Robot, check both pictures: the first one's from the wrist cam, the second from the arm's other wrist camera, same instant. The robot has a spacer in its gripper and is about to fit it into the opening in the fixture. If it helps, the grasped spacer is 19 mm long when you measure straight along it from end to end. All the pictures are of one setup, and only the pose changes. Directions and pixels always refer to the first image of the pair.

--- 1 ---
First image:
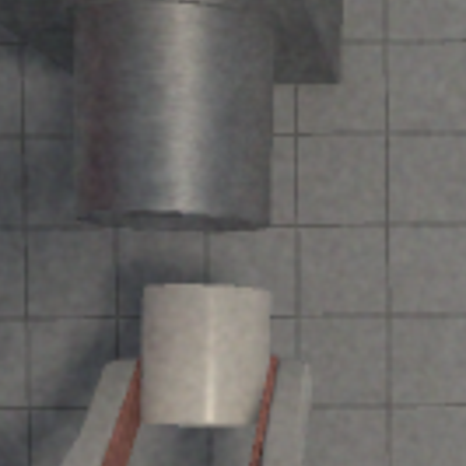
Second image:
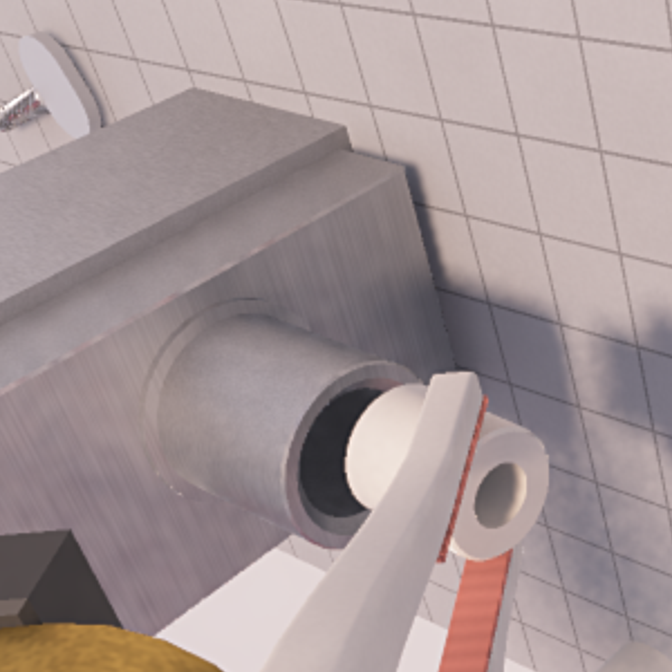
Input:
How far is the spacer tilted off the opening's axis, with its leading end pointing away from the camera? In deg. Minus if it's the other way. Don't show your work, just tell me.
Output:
+3
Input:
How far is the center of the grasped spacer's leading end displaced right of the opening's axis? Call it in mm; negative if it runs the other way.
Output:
+4.9
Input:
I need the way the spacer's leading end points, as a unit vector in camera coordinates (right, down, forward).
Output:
[0.02, -1.00, 0.01]

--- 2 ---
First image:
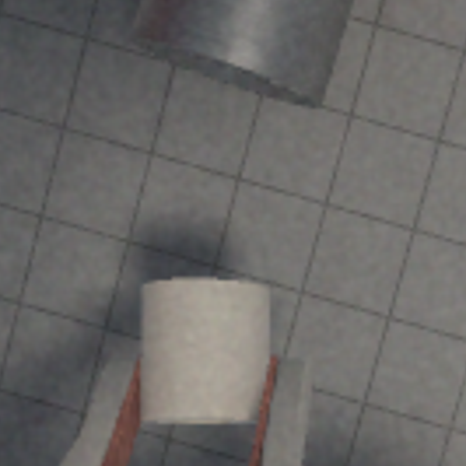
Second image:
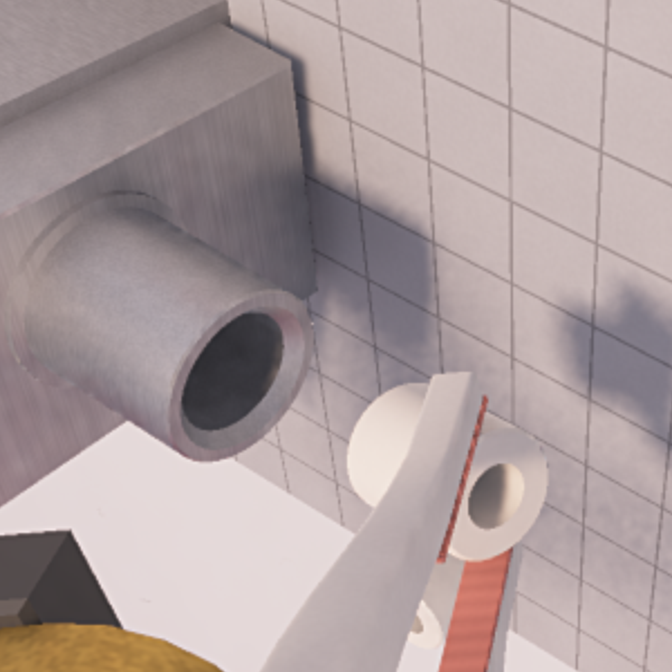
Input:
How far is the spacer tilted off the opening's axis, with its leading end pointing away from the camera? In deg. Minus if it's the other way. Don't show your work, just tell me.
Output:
+14
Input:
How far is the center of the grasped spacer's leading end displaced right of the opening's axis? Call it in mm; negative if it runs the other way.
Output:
+5.8
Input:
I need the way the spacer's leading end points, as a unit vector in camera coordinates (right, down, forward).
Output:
[0.00, -1.00, 0.07]

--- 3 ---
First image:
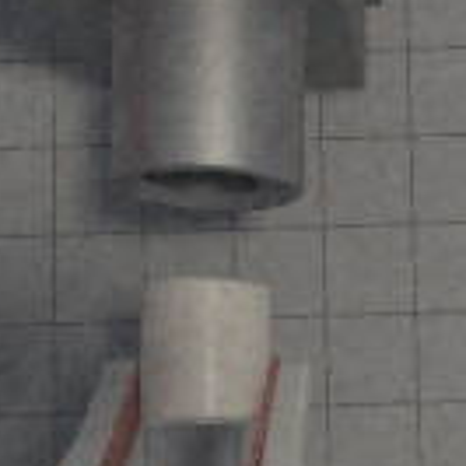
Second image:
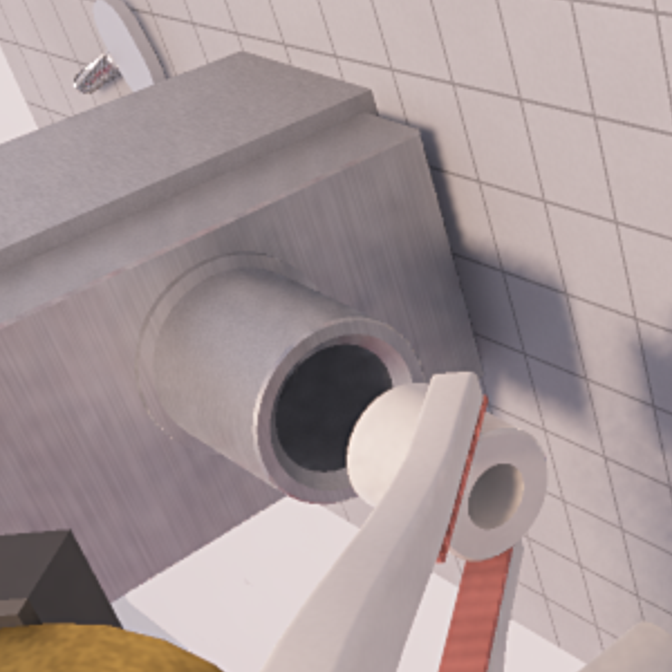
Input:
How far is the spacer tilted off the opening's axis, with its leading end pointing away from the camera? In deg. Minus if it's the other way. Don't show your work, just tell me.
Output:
0
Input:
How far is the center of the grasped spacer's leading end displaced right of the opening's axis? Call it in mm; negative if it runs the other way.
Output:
0.0
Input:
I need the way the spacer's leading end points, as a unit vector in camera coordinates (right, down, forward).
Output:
[0.00, -1.00, 0.07]

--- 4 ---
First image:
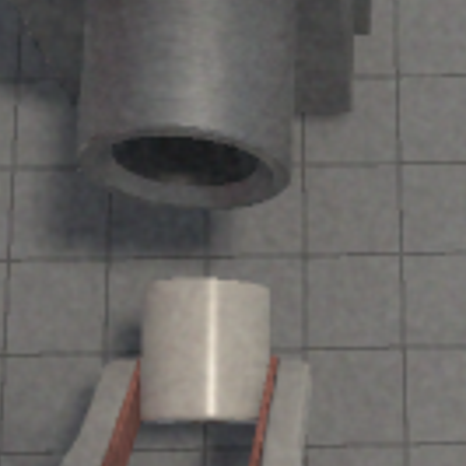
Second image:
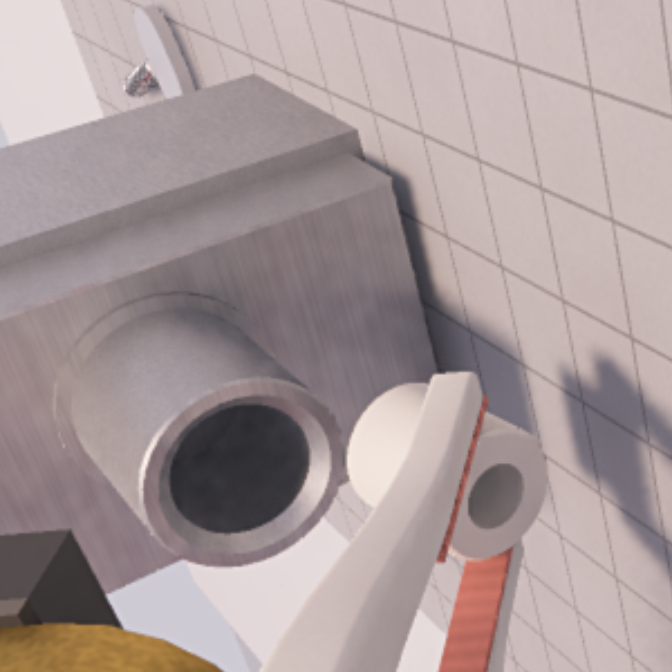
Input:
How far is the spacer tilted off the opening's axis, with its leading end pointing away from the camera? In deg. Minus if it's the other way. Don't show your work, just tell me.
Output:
-8
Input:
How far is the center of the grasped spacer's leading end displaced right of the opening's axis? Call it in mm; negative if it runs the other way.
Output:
+3.6
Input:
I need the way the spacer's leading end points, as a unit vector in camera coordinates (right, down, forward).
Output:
[0.00, -1.00, 0.07]
